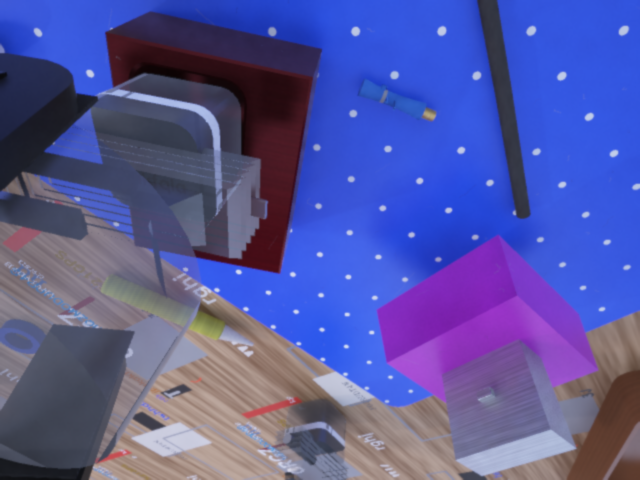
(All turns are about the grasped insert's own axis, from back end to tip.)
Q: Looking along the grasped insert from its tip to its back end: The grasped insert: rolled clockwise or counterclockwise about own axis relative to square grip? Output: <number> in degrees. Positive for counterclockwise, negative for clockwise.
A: -4.0
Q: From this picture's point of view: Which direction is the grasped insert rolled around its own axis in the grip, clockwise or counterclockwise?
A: Counterclockwise
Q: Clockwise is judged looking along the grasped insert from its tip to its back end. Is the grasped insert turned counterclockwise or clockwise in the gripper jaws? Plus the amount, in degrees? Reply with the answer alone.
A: 4.0 deg clockwise
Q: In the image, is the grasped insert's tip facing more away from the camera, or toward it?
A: Away
